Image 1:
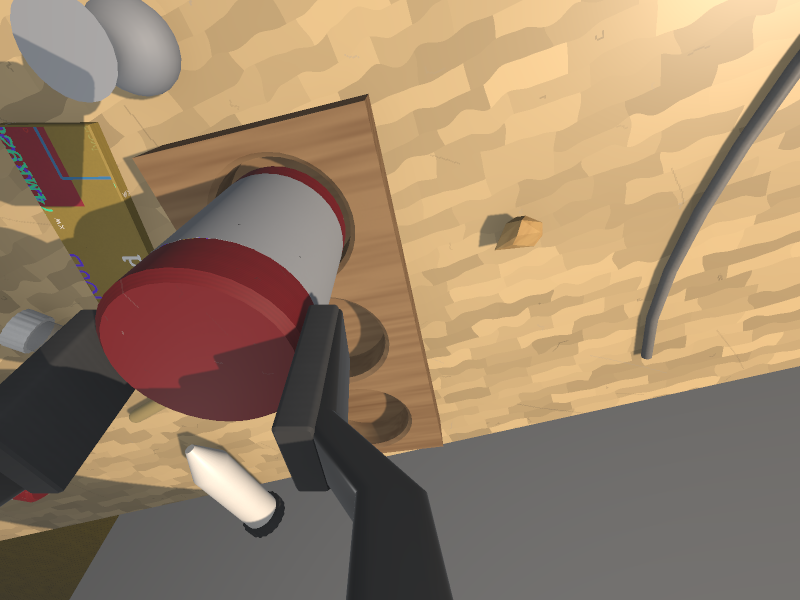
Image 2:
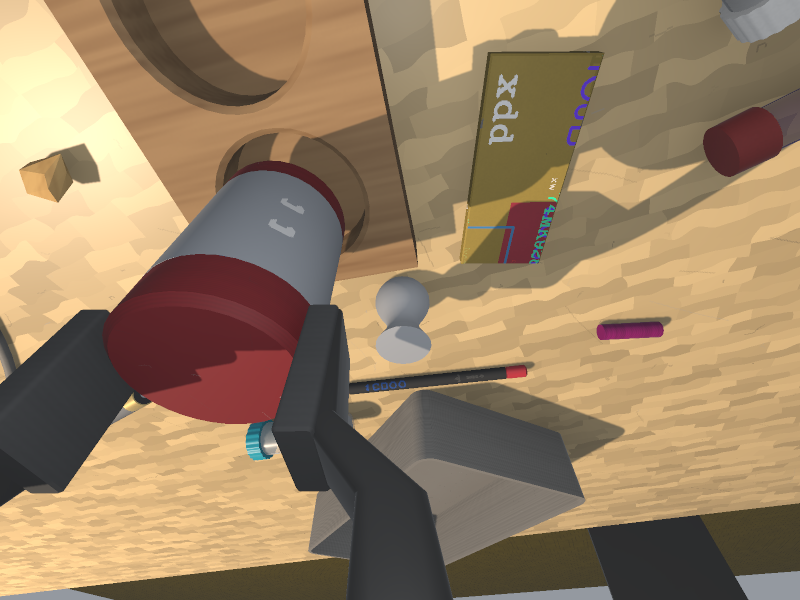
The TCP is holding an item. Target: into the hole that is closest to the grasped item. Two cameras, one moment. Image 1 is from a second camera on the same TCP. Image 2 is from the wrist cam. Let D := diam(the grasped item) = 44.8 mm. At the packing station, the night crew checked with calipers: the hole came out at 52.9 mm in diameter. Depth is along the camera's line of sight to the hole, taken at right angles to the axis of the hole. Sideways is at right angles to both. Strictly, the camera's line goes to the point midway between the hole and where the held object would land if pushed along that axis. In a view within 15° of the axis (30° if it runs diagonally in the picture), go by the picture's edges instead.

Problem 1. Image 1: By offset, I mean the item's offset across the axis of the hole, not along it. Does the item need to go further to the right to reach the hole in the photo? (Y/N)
N

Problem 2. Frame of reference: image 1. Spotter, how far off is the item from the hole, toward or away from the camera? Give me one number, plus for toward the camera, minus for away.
+4 mm
